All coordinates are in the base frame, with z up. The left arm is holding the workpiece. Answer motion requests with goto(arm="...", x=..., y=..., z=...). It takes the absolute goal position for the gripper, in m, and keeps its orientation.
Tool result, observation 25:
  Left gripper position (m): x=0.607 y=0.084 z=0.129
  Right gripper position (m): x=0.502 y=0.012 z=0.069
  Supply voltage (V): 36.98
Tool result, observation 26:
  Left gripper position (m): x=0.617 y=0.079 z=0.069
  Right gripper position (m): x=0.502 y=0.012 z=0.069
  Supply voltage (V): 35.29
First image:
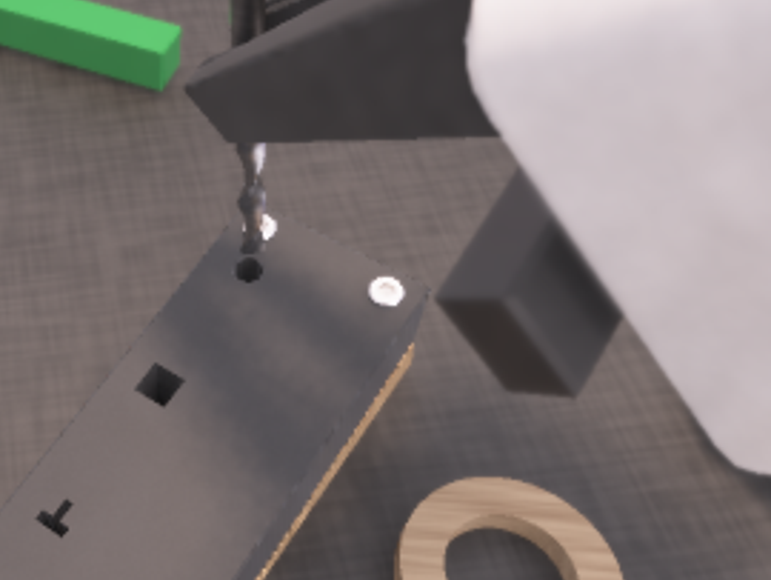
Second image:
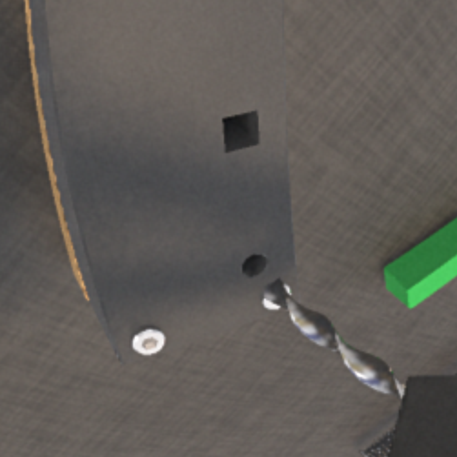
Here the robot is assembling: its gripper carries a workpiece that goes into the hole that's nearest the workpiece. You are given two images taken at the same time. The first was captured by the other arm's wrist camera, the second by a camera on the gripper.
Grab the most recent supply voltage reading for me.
35.29 V
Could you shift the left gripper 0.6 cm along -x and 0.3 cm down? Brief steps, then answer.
Now at x=0.617 y=0.079 z=0.069
Move by x=-0.006 y=0.000 z=-0.003
x: 0.617 - 0.006 = 0.611
y: 0.079 + 0.000 = 0.079
z: 0.069 - 0.003 = 0.066
Final answer: goto(arm="left", x=0.611, y=0.079, z=0.066)
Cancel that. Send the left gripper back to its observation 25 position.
goto(arm="left", x=0.607, y=0.084, z=0.129)
